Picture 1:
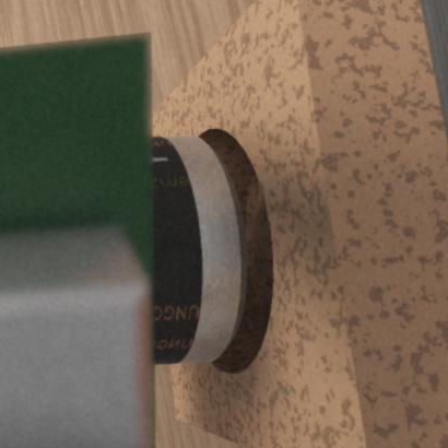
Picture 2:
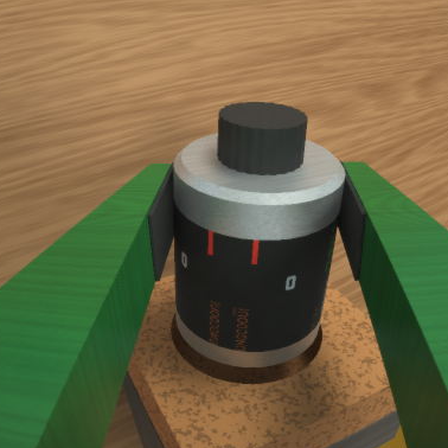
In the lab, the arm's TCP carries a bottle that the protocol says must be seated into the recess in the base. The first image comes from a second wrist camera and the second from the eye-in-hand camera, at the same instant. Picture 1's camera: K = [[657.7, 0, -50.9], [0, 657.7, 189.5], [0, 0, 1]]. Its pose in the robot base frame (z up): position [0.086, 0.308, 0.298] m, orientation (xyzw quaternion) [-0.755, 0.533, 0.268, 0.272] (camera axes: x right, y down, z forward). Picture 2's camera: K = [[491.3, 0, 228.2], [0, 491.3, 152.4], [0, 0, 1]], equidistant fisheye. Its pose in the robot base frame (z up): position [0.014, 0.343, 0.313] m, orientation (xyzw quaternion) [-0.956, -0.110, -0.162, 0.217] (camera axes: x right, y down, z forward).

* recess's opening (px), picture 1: [214, 249]
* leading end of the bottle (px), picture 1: [201, 247]
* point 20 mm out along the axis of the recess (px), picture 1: [116, 252]
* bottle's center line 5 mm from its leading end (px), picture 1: [177, 247]
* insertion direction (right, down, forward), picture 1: [1.00, -0.03, 0.00]
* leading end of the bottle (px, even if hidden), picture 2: [247, 320]
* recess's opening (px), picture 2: [247, 327]
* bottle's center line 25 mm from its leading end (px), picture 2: [252, 257]
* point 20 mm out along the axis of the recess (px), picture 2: [251, 279]
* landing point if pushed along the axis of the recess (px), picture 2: [247, 325]
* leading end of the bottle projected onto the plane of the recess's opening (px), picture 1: [212, 246]
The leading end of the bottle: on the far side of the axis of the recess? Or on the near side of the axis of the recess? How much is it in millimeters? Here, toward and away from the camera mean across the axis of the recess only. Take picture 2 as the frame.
1.2 mm to the far side
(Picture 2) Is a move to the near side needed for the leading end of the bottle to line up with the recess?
yes
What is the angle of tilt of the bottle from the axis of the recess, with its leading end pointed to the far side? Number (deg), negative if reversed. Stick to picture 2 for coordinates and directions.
0
